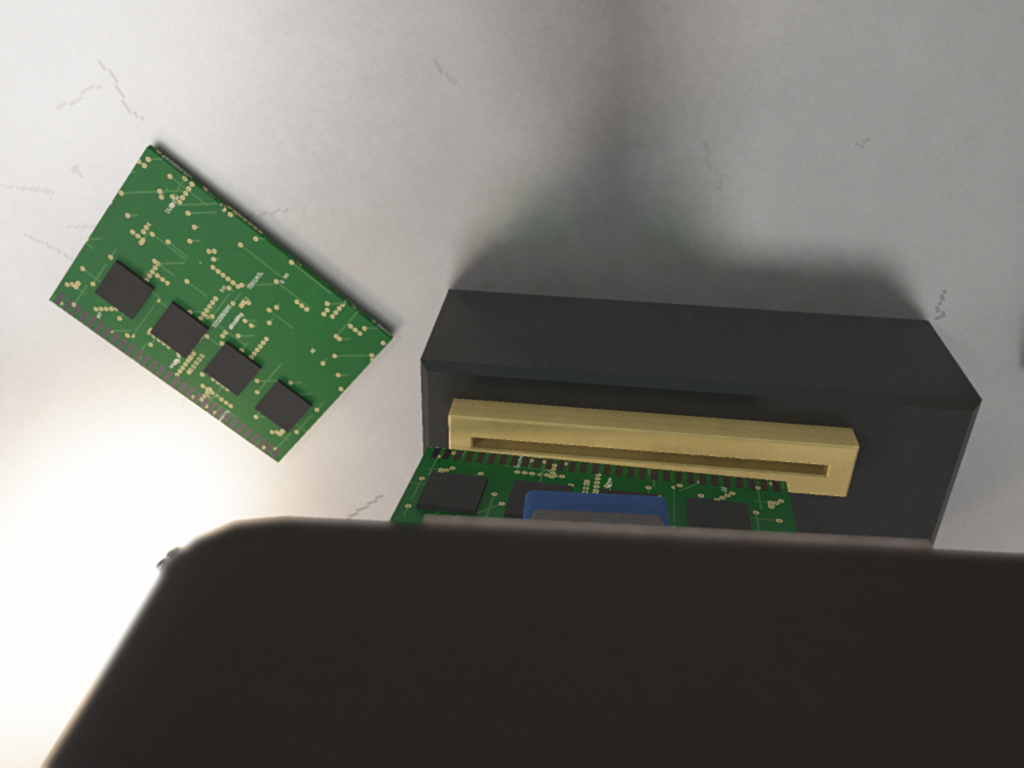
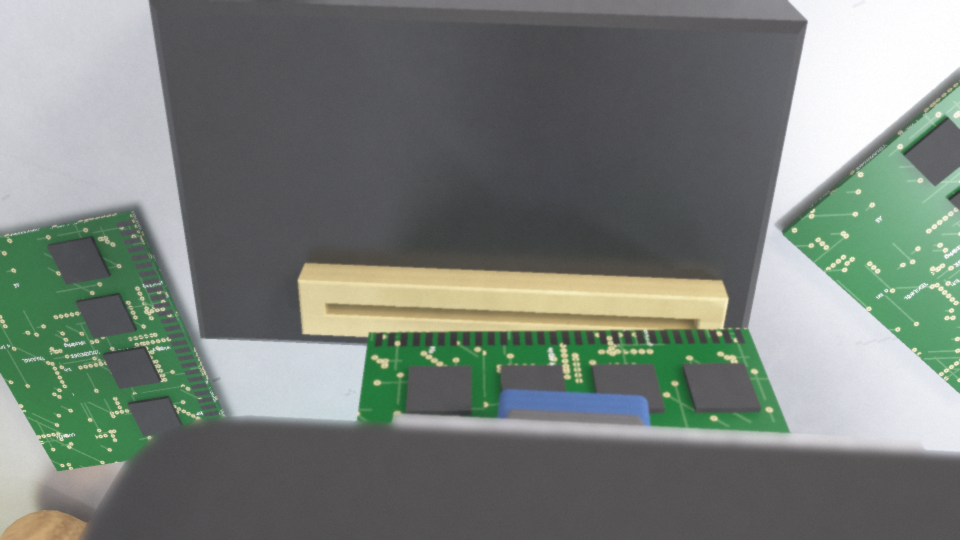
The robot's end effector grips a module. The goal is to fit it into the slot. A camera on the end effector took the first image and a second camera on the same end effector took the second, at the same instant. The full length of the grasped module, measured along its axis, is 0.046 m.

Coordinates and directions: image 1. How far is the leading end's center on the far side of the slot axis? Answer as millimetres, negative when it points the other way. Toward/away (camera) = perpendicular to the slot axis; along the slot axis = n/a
-1
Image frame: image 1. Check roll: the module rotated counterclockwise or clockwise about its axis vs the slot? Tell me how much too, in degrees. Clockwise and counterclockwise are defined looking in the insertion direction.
1° counterclockwise
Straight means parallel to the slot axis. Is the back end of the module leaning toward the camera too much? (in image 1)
Yes
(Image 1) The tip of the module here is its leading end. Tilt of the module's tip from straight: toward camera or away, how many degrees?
Away, 5°
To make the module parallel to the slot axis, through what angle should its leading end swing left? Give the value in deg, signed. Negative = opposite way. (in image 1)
3
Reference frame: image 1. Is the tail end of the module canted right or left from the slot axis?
Left
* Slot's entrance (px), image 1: (647, 457)
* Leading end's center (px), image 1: (601, 466)
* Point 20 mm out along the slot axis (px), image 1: (650, 529)
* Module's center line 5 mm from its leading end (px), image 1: (599, 481)
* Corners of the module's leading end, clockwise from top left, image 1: (433, 446), (779, 480), (778, 488), (433, 454)
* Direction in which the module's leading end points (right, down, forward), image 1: [0.17, -0.41, 0.89]
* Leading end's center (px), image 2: (558, 333)
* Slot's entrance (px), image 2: (510, 317)
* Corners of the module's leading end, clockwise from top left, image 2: (375, 331), (741, 327), (740, 335), (375, 338)
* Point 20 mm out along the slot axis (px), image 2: (507, 390)
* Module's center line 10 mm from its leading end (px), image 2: (564, 373)
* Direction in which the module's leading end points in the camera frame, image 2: [-0.02, -0.57, 0.82]
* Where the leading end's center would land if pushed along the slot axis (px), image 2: (558, 319)
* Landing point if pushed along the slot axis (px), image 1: (601, 453)
